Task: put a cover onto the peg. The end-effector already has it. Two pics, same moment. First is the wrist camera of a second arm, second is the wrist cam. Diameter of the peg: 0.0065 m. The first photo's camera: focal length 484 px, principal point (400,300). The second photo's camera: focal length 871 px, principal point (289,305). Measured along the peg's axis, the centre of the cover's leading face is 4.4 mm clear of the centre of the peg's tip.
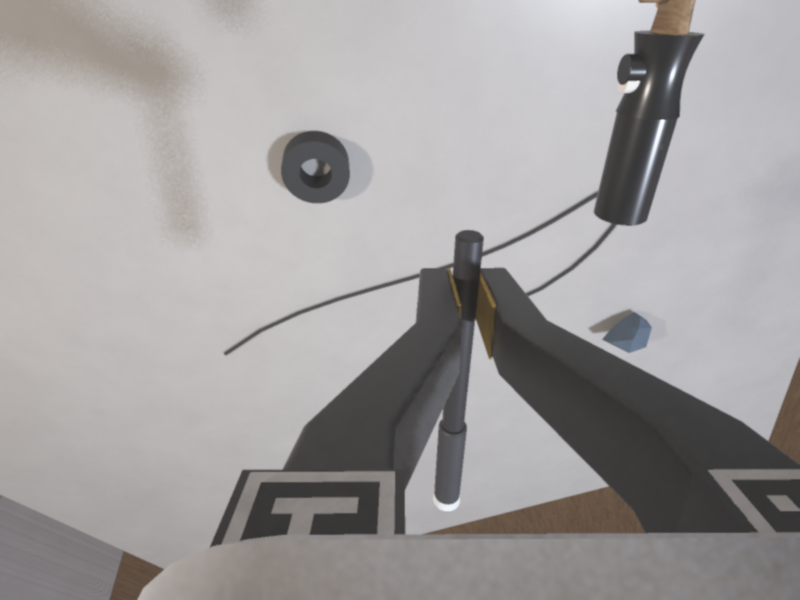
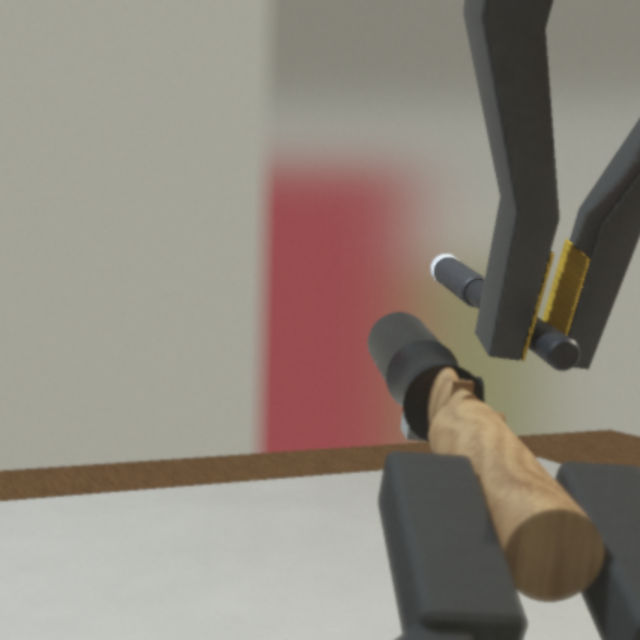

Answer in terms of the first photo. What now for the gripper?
Move the cover 31.4 mm left and 10.8 mm towards the camera. Then slide it straight on.
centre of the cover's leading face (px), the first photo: (619,215)
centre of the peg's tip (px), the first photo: (469,234)
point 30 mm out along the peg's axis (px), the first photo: (482,92)
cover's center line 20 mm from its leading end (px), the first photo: (644,122)
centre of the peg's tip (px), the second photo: (565,355)
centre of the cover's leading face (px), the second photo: (398,341)
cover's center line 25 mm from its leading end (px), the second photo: (427,382)
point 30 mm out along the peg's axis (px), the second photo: (635,406)
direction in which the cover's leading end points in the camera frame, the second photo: [-0.06, -0.21, 0.98]
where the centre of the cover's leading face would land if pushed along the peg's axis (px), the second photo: (393,335)
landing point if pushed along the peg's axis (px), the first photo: (614,233)
